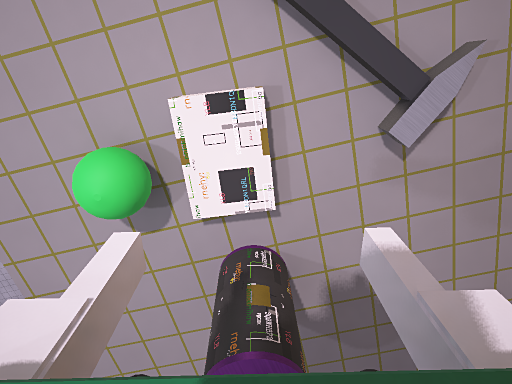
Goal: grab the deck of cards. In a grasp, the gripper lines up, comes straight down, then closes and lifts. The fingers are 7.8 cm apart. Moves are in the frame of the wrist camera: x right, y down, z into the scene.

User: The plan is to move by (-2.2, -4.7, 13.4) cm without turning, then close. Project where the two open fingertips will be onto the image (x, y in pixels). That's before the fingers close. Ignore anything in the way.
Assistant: (176, 158) and (275, 156)

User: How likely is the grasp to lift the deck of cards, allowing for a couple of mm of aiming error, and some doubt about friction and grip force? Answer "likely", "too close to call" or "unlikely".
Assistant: likely

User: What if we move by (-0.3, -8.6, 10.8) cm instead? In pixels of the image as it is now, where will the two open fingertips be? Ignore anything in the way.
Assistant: (195, 99) and (306, 98)

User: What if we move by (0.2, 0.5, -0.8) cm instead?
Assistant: (140, 269) and (375, 265)

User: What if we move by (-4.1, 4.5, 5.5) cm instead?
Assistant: (103, 315) and (250, 312)

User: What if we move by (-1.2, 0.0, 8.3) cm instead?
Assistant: (172, 225) and (297, 223)
